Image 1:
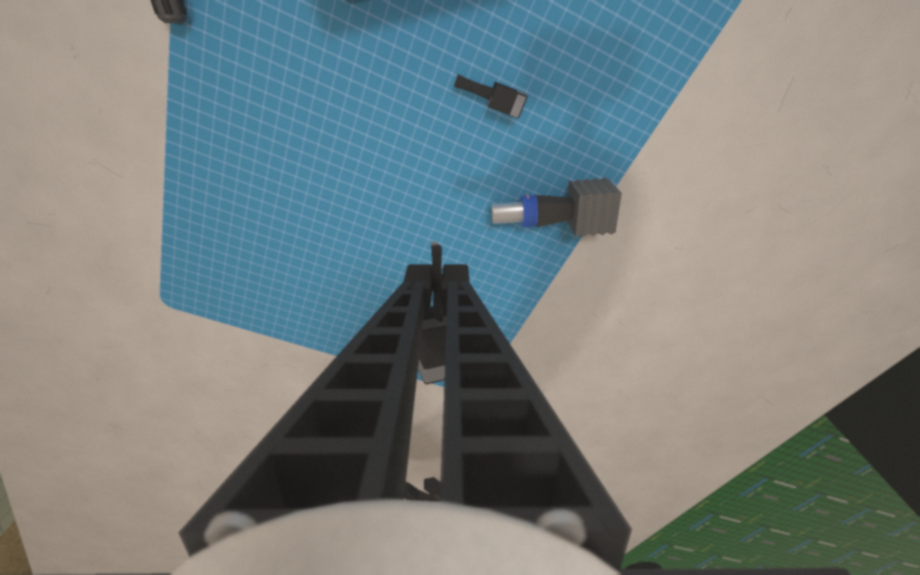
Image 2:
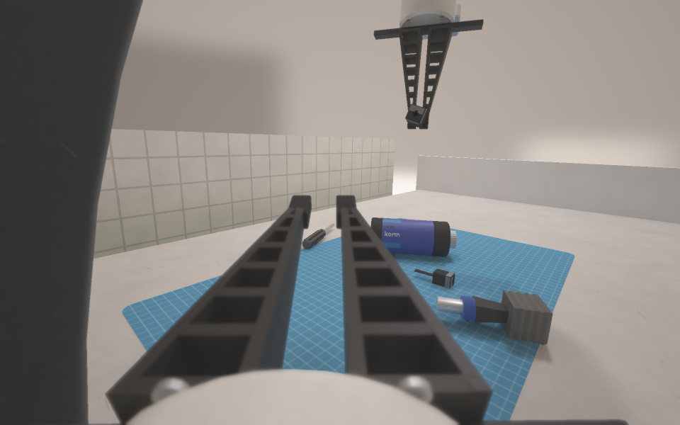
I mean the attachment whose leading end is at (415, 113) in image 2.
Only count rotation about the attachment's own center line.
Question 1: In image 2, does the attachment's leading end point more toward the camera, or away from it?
toward

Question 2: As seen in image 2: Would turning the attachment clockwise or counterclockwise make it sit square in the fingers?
counterclockwise
